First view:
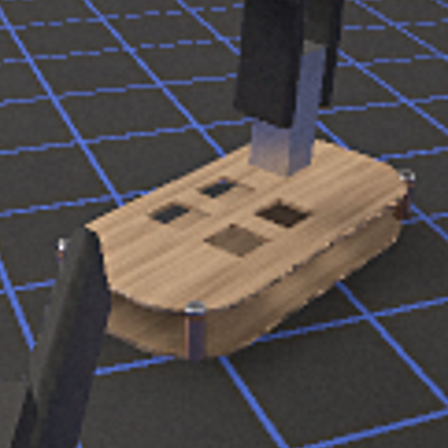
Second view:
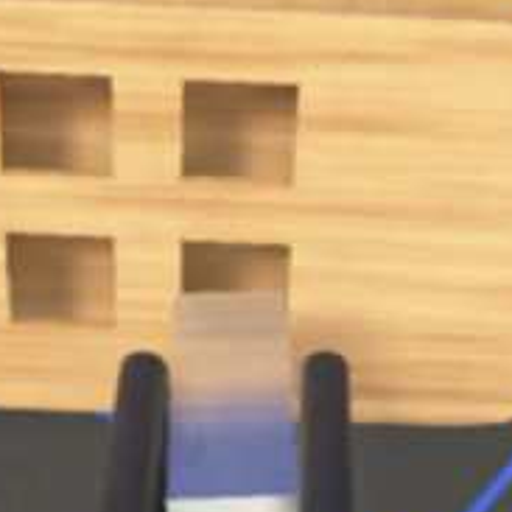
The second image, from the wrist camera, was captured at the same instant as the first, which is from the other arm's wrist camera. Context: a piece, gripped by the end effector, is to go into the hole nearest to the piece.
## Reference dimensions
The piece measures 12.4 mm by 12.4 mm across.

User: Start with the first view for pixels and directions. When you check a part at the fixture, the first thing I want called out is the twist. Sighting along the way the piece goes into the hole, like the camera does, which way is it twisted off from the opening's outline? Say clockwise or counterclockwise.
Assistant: counterclockwise
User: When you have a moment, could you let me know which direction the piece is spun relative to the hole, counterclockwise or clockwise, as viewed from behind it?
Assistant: Counterclockwise
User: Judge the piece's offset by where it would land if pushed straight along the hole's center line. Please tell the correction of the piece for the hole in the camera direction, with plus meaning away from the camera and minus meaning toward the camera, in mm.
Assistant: -1.5 mm
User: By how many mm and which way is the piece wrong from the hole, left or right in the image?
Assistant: 1.9 mm left
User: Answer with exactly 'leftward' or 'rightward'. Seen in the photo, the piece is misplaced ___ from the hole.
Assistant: leftward
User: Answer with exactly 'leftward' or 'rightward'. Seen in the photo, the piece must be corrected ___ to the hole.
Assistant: rightward
